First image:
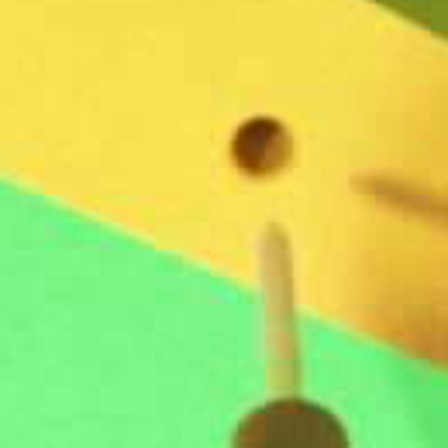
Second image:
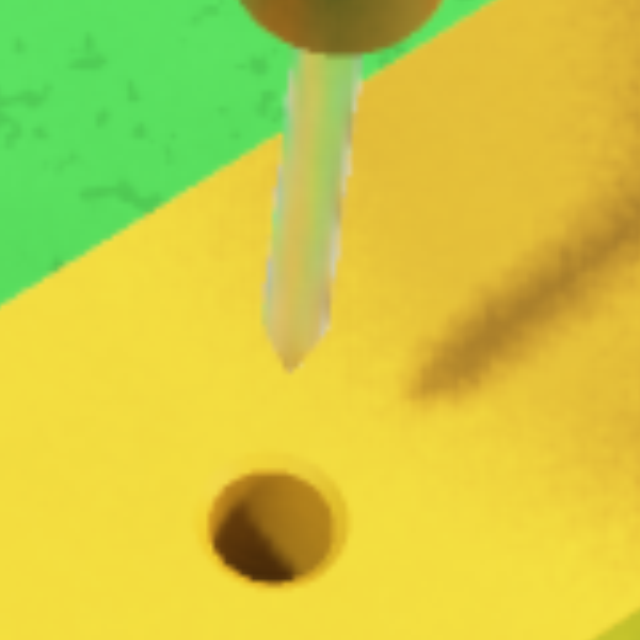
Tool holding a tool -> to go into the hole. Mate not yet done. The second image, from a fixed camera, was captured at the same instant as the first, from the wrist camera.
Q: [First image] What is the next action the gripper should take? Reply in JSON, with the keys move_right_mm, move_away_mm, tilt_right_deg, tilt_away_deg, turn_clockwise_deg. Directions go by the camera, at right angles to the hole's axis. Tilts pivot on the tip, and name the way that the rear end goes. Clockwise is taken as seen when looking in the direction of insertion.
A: {"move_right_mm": -0.6, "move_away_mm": 0.3, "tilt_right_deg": -1, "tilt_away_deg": 0, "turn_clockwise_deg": 0}
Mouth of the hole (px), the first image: (262,149)
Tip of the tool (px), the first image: (271,219)
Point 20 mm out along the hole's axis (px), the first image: (267,258)
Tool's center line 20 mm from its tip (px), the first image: (280,341)
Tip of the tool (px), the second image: (289,368)
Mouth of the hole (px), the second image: (271,520)
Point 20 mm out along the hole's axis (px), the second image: (297,314)
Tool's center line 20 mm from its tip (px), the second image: (316,144)
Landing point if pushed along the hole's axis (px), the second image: (271,508)
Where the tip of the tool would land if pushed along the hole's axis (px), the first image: (268,146)
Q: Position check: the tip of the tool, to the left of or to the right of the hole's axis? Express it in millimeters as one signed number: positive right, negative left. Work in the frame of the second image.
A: -0.1
